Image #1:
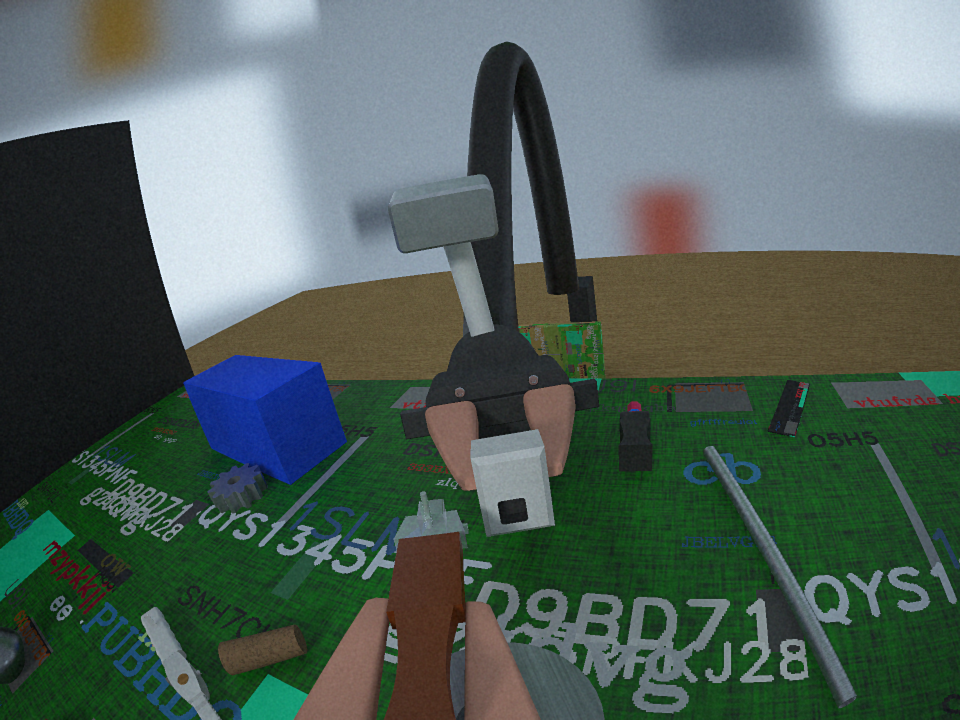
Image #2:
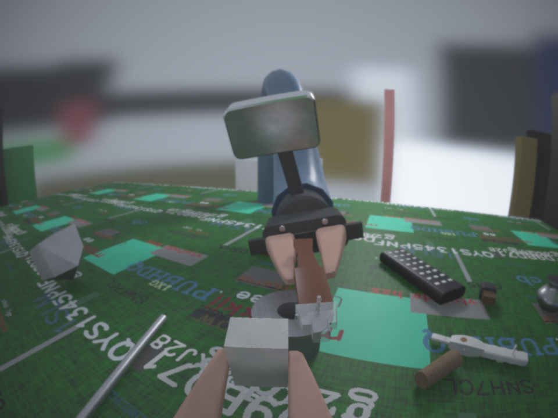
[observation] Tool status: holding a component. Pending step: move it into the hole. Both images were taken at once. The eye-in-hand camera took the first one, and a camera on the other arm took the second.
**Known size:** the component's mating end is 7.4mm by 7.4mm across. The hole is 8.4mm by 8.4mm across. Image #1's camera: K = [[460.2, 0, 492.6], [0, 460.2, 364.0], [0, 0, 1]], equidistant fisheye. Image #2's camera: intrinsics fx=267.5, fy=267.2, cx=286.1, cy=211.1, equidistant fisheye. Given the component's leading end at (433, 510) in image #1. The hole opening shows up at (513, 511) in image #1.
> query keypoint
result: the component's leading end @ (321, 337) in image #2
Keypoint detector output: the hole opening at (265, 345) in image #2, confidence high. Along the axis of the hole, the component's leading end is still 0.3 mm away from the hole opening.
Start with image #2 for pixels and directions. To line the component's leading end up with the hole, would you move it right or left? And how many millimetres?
23.5 mm left
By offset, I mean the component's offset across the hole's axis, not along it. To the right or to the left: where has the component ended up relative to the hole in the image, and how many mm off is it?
To the right, 23.5 mm
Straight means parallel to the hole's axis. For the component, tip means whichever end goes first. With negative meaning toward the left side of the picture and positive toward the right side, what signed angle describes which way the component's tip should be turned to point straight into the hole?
-3°
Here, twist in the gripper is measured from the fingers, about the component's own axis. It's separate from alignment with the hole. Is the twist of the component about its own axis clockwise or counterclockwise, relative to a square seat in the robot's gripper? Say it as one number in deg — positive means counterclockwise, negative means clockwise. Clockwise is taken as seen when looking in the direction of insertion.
9
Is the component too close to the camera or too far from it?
Too close
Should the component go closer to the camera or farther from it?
Farther
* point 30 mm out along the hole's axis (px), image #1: (522, 572)
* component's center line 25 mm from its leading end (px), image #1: (429, 558)
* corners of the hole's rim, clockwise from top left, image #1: (496, 501), (525, 497), (528, 520), (501, 525)
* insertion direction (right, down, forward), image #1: [-0.04, -0.21, 0.98]
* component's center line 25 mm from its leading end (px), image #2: (314, 297)
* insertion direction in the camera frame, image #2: [0.00, 0.40, -0.92]
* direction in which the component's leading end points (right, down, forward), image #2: [0.05, 0.40, -0.92]
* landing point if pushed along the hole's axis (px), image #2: (321, 337)
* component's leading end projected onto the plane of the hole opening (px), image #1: (433, 509)
